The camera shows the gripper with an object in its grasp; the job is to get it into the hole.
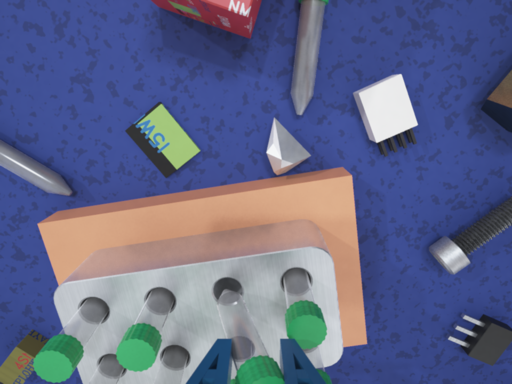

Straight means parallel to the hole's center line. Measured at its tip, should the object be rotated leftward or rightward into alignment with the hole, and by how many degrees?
Rightward, 15°
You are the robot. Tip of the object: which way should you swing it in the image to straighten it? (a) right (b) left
a
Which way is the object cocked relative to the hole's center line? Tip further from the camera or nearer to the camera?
further
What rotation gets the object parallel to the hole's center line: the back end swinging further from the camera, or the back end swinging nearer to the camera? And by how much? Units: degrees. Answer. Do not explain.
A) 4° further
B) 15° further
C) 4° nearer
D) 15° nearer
A
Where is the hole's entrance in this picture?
[227, 291]
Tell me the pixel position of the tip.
[225, 292]
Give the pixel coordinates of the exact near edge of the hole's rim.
[229, 278]
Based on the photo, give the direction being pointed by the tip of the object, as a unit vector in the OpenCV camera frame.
[-0.26, -0.23, 0.94]
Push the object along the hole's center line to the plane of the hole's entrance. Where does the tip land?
[226, 291]
